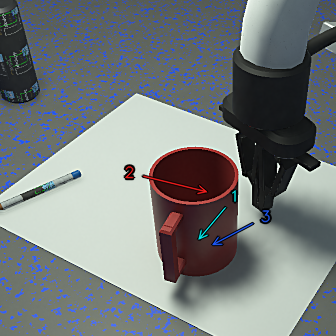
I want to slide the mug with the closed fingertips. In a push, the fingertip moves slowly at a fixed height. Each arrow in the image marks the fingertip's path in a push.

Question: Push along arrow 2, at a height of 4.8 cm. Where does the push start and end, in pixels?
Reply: From (143, 176) to (206, 191)

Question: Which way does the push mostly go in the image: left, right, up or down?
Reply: right

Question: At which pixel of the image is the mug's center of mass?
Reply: (193, 221)

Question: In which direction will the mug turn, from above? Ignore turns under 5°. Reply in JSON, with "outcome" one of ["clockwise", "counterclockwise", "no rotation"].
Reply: {"outcome": "clockwise"}
